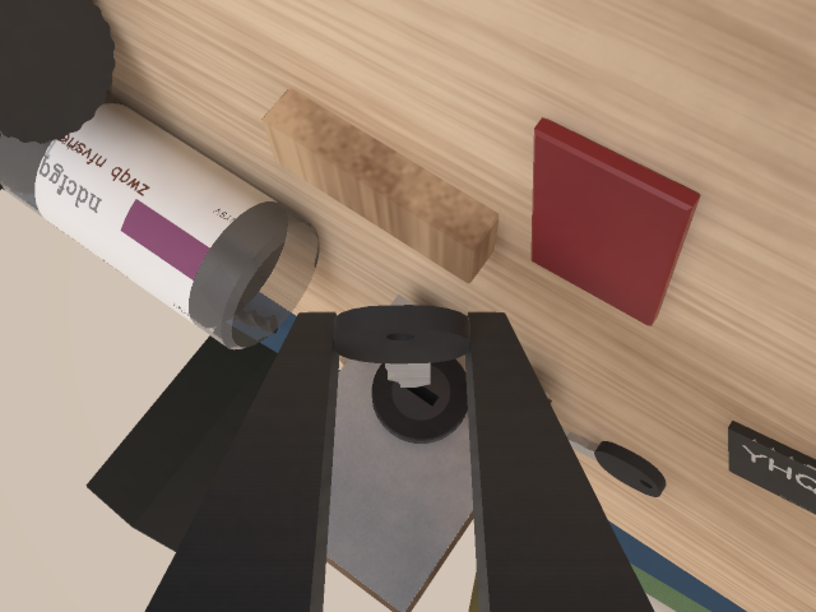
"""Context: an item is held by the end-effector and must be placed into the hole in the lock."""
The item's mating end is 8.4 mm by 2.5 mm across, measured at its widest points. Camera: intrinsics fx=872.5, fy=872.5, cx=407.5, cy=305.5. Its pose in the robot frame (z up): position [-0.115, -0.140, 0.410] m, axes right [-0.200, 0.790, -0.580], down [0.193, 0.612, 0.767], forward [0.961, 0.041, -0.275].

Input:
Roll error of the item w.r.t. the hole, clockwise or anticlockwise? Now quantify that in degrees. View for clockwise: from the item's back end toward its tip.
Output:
anticlockwise, 35 degrees

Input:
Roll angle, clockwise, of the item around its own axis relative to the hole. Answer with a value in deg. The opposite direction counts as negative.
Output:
-35

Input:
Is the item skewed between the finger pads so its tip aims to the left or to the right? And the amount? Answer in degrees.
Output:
right, 2 degrees

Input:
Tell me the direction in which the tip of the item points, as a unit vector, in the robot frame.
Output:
[0.97, 0.24, -0.05]

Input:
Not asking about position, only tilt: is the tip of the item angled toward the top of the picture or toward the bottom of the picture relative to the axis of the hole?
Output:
up

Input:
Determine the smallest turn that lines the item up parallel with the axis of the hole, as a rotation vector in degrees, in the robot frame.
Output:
[1, -3, 0]

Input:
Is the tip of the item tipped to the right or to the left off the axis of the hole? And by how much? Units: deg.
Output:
right, 2 degrees

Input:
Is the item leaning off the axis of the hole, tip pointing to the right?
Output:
yes

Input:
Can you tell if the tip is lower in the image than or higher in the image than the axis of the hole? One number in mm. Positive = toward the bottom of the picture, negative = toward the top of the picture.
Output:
12

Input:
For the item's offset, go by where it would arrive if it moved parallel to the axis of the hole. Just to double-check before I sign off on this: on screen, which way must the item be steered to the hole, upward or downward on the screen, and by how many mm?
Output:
Upward, 12 mm

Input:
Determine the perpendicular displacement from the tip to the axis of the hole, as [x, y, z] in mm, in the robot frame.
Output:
[1.0, -4.0, -11.4]
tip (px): (407, 381)
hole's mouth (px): (421, 391)
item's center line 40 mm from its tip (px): (399, 318)
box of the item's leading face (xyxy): [400, 374, 414, 387]
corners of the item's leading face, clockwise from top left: (400, 374), (414, 374), (414, 387), (400, 387)
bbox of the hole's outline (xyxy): [402, 376, 439, 406]
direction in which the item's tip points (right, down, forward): [0.03, 0.30, 0.95]
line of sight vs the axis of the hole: 14 degrees

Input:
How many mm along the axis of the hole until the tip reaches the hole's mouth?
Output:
Unclear when looking along the axis: about 44 to 66 mm. A look from the side would help.
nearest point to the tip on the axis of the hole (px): (425, 320)
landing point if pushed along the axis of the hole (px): (407, 438)
